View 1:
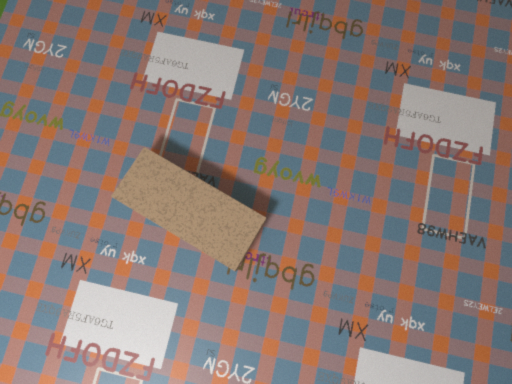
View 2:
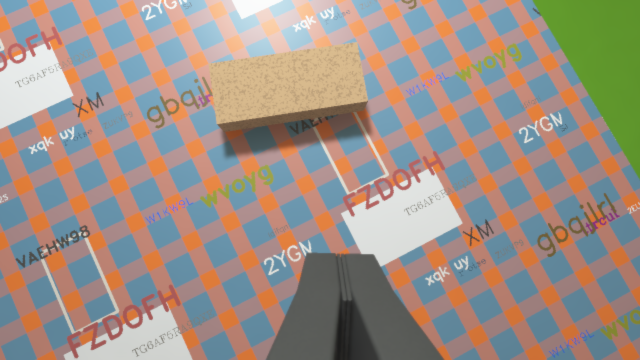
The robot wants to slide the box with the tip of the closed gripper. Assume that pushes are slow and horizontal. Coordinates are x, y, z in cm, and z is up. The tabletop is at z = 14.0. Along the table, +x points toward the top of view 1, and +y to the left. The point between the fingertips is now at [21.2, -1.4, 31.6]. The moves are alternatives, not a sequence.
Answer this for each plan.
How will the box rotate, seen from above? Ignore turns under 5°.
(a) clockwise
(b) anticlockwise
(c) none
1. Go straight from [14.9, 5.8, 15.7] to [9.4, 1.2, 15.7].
a
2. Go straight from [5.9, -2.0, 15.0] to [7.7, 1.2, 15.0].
c
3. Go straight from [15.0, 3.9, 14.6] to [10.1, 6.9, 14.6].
b
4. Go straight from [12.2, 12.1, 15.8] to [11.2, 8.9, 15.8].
c
